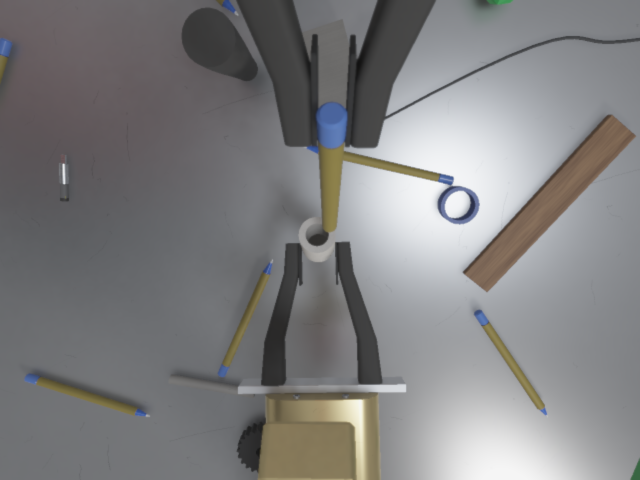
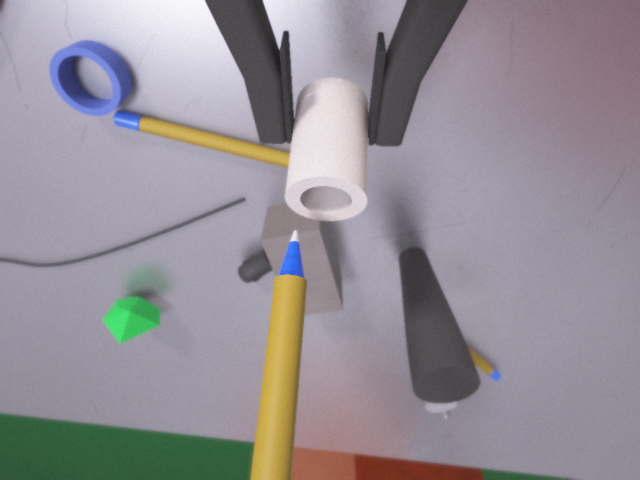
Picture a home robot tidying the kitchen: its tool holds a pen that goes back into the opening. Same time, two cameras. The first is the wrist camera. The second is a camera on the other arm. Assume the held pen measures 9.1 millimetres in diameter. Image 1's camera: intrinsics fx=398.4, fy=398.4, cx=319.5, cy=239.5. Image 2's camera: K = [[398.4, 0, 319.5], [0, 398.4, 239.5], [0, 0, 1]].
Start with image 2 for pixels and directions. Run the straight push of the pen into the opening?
No. Move the pen 8 mm to the right. Then push it straight in.
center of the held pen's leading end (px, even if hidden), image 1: [329, 231]
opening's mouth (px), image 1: [317, 234]
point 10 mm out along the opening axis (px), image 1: [316, 231]
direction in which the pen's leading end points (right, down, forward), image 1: [0.02, 0.22, 0.98]
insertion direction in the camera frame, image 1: [0.02, 0.21, 0.98]
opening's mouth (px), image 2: [325, 200]
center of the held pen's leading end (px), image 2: [295, 231]
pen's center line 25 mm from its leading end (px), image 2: [287, 314]
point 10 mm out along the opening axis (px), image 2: [323, 229]
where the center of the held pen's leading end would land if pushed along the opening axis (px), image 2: [299, 198]
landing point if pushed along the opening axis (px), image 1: [329, 235]
